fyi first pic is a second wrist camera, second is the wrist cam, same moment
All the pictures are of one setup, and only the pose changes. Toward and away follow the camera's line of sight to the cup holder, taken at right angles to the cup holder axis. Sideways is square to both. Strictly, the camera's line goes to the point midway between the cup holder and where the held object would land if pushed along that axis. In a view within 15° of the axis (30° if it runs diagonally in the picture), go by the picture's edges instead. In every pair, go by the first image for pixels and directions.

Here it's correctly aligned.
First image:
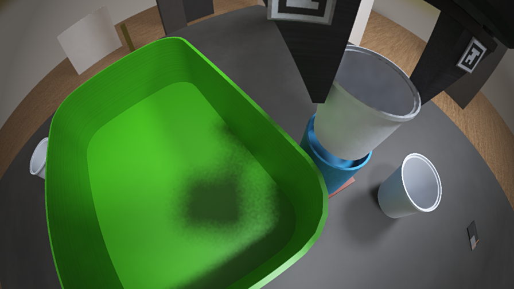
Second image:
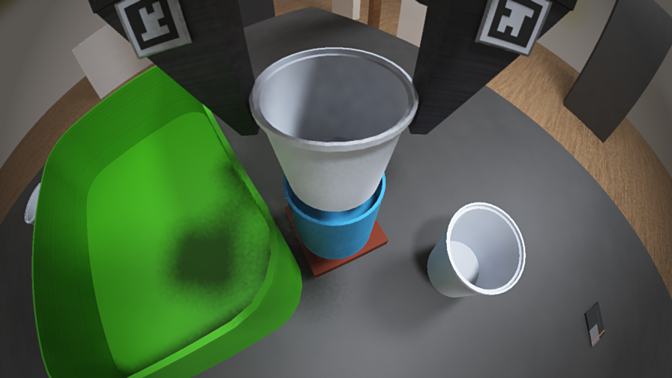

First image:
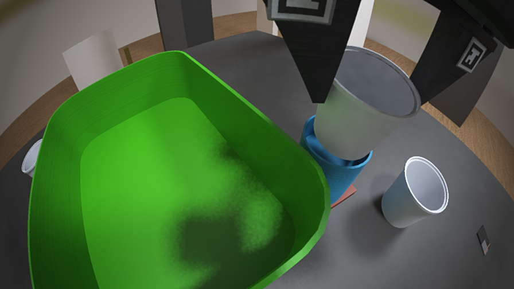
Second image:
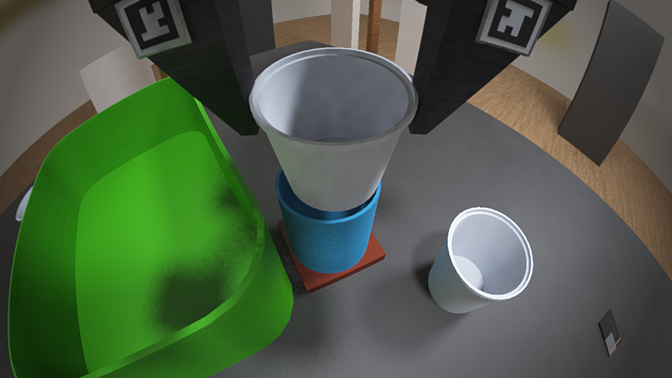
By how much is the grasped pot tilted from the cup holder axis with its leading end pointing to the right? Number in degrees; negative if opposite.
-5

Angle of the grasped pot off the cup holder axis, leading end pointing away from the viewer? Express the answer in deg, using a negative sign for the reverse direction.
8

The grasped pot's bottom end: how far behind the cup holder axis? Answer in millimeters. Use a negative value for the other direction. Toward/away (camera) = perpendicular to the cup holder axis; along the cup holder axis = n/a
3
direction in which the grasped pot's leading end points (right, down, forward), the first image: [0.00, 0.53, 0.85]
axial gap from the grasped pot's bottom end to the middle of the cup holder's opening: 4 mm

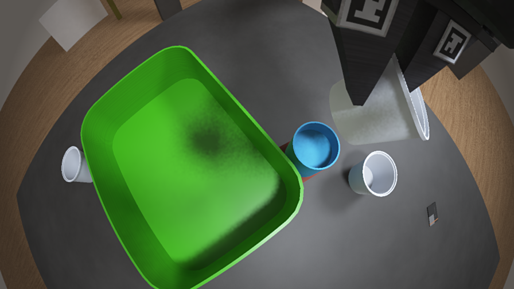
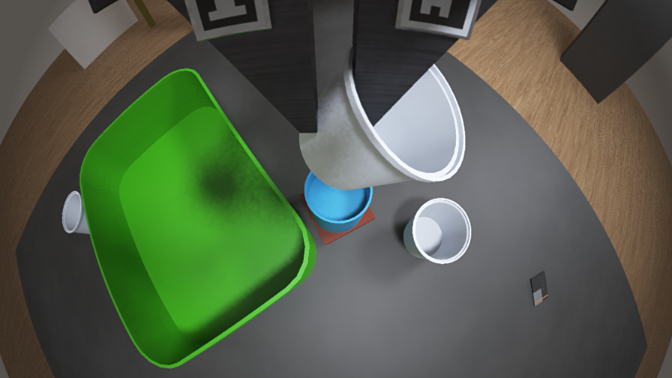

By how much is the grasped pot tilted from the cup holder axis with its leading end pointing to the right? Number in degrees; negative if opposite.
-29

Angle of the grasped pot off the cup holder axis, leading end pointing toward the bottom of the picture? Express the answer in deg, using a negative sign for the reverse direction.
-4

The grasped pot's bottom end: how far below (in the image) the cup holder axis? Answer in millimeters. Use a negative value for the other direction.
0
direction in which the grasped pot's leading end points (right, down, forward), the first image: [-0.50, 0.18, 0.84]
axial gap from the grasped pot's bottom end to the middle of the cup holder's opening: 62 mm

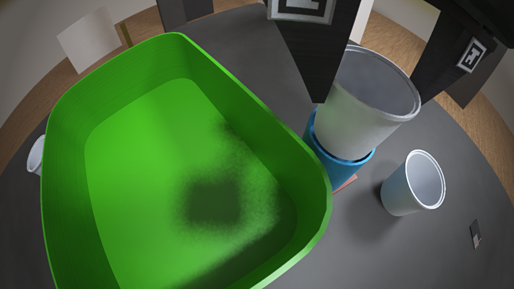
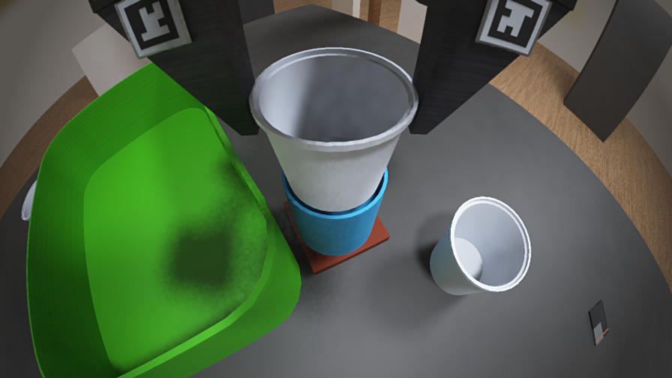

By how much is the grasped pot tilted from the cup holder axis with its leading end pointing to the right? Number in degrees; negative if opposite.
0

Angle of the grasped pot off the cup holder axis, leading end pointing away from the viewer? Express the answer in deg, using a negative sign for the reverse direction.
0

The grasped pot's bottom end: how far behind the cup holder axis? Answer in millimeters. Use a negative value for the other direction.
0
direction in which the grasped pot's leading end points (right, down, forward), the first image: [0.00, 0.53, 0.85]
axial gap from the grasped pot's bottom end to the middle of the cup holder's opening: 1 mm

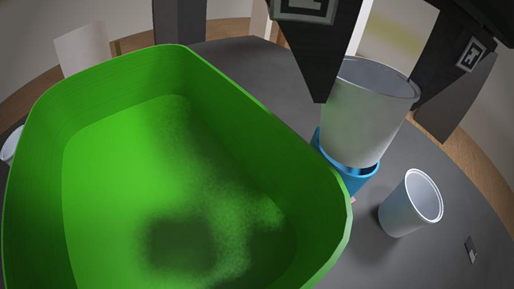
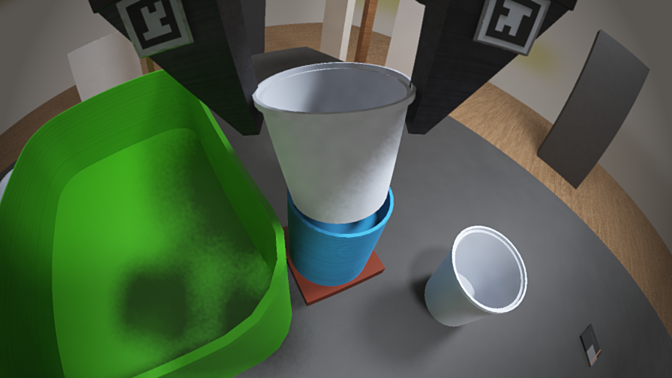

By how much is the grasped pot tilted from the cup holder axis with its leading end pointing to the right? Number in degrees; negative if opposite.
10

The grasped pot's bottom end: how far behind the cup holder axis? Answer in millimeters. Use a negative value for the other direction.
-2
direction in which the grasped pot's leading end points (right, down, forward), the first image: [0.04, 0.74, 0.67]
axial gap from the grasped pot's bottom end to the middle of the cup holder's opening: 4 mm

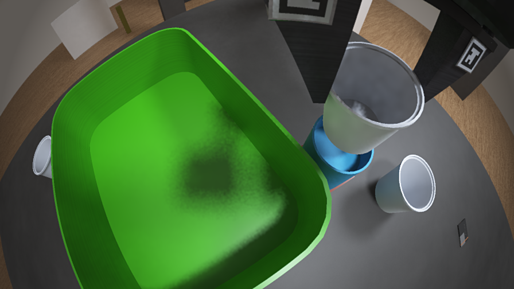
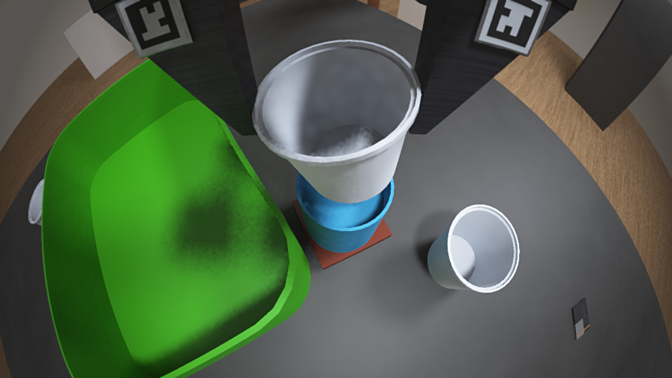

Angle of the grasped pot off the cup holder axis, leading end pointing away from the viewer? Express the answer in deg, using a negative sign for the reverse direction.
9

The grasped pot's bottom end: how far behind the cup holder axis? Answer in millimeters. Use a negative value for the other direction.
5
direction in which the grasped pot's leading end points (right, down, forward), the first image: [0.17, 0.39, 0.91]
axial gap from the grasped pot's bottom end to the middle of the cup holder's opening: 11 mm
